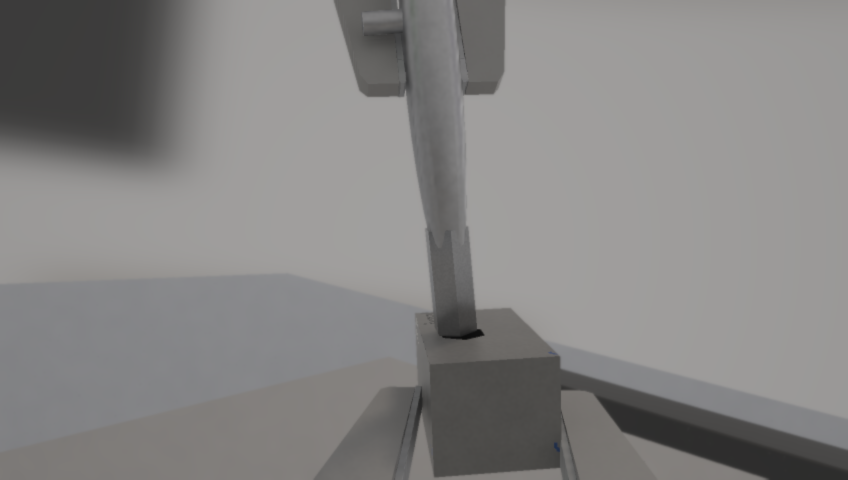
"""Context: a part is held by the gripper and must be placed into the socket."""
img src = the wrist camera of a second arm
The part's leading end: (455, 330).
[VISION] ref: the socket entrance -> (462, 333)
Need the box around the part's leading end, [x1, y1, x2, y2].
[436, 324, 475, 336]
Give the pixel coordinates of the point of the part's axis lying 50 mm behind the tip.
(429, 49)
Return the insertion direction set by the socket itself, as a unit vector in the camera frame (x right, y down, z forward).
[0.04, 0.99, 0.11]
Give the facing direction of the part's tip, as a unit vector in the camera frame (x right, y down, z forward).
[0.10, 0.98, 0.17]
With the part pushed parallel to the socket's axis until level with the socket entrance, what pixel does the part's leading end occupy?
(455, 332)
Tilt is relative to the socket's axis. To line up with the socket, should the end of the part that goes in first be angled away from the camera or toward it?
toward
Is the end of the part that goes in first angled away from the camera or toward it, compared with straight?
away
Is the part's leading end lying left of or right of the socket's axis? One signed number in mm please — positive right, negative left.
-1
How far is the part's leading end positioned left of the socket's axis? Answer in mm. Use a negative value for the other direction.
1
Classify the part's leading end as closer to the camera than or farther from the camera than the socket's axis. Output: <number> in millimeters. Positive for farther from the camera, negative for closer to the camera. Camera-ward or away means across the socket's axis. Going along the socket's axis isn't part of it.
1
